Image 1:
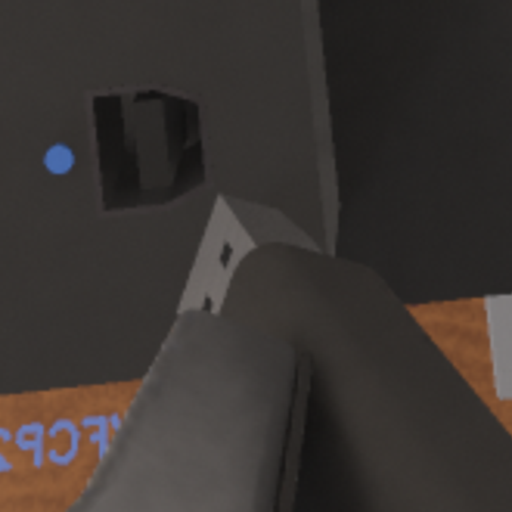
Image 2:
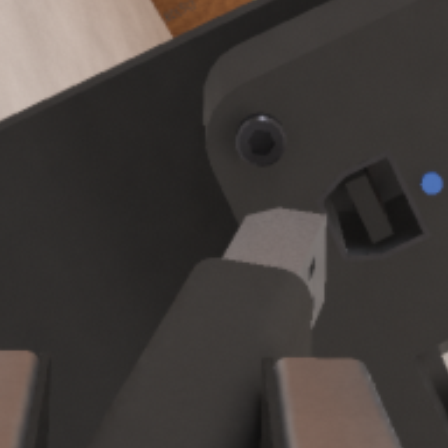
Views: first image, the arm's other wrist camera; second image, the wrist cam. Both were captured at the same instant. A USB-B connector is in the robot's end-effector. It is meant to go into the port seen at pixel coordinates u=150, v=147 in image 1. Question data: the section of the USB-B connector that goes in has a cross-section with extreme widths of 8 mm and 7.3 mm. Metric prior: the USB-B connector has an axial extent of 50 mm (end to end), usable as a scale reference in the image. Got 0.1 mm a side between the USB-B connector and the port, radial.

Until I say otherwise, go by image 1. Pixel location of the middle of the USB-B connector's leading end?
(246, 264)

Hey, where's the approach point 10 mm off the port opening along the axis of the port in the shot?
(131, 196)

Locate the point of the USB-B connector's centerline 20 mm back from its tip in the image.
(327, 383)

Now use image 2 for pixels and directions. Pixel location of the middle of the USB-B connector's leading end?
(286, 250)

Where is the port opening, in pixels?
(370, 211)

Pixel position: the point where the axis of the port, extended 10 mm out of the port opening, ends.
(382, 250)

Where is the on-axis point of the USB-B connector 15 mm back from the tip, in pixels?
(241, 337)

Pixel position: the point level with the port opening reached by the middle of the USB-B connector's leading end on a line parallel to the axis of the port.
(278, 202)

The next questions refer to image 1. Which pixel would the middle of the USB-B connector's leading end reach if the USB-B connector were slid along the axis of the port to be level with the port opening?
(261, 200)

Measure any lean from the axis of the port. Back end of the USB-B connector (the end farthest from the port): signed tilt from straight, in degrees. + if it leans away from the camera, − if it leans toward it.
-6°

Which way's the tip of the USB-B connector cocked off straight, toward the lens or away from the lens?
Away

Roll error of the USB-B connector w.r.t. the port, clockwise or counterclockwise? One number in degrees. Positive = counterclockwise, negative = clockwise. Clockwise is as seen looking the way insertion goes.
-27

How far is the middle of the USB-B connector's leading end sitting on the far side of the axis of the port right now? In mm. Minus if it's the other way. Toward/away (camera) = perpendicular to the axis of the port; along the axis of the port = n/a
1

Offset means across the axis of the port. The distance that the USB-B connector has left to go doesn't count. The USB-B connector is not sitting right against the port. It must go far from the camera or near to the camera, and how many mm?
Near to the camera, by 1 mm.

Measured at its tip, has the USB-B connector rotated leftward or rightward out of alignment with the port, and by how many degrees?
Leftward, 18°

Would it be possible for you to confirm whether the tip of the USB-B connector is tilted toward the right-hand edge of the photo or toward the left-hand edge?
It is tilted toward the left-hand edge.

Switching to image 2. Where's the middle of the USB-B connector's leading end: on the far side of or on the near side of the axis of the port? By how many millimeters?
3 mm to the near side
